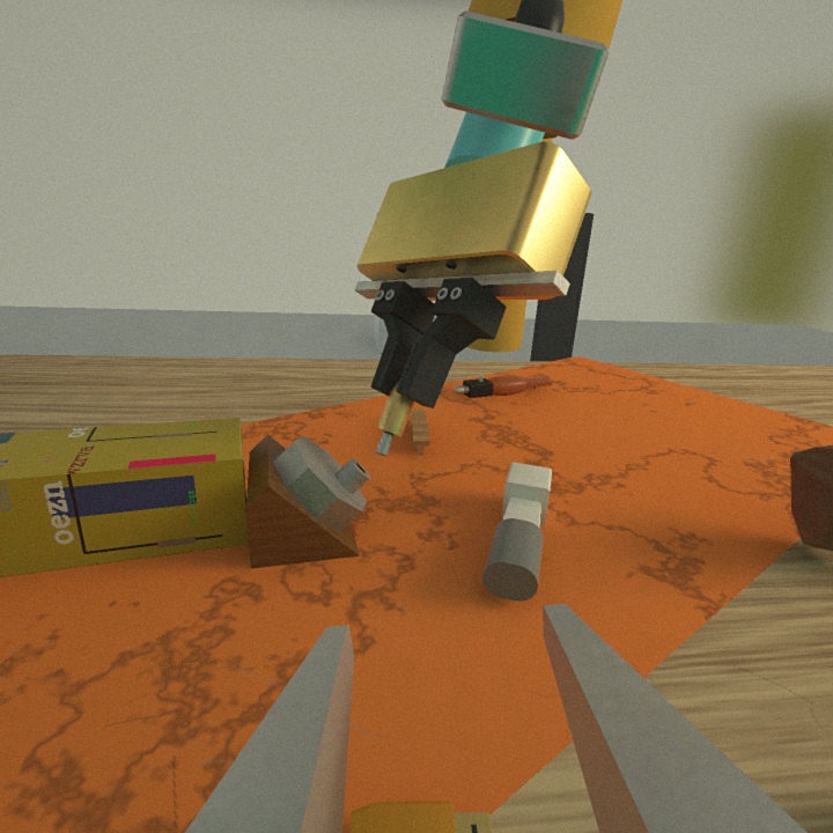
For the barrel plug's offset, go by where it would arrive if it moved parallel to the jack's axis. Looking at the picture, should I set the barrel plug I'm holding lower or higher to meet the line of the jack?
higher

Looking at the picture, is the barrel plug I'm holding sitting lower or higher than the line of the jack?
lower

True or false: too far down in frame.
True

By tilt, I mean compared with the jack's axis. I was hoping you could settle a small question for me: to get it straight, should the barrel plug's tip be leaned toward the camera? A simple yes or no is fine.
No

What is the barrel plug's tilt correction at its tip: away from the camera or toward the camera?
The tip needs 12° away from the camera.

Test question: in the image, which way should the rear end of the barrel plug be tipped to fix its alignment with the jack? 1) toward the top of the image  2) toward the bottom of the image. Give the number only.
2

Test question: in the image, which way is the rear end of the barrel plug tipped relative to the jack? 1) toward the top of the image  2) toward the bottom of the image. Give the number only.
1
